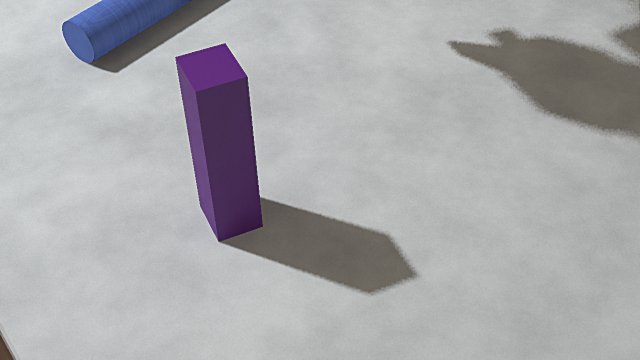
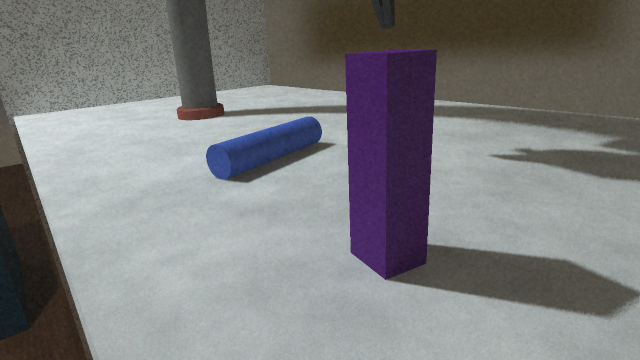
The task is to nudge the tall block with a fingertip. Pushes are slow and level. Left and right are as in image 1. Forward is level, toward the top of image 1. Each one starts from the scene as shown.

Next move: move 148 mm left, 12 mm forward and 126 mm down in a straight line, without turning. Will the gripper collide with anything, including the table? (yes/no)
yes

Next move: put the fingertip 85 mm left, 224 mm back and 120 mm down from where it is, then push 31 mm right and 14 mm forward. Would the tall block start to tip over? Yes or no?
No

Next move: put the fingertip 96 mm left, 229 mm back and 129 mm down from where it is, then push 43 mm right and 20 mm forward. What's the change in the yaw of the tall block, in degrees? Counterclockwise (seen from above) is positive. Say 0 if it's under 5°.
0

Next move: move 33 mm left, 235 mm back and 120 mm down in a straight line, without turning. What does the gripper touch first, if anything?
The tall block
